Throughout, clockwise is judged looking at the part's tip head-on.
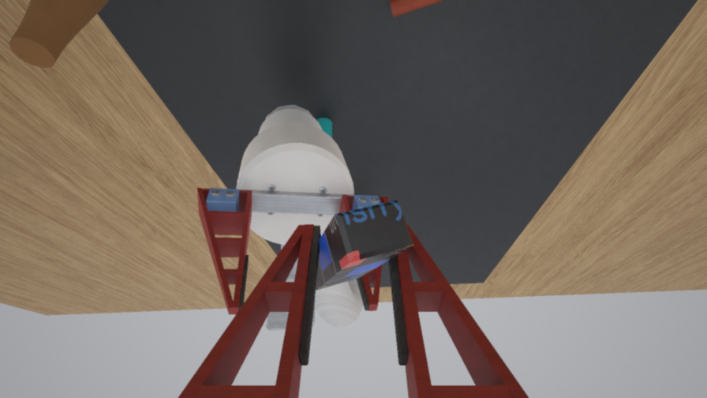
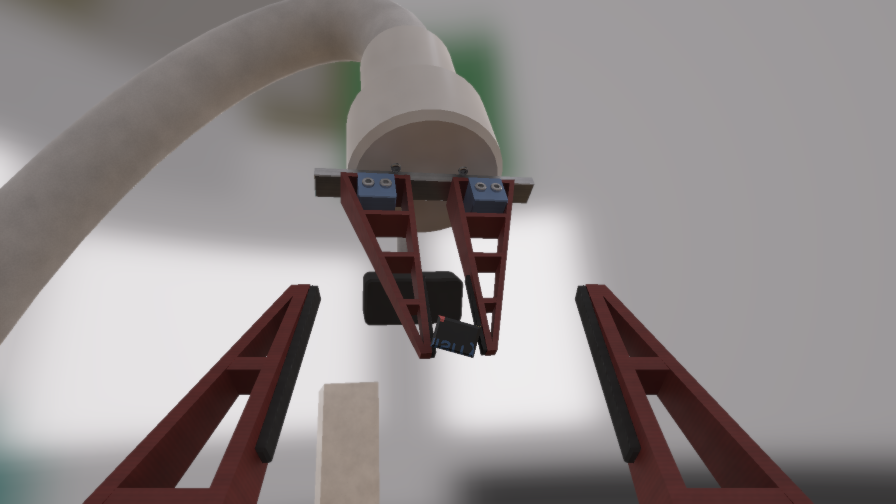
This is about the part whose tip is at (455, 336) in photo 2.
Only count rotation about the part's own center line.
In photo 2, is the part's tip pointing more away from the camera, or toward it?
toward
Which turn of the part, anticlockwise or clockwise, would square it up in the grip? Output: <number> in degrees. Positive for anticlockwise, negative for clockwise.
18
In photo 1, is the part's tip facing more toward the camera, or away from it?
away
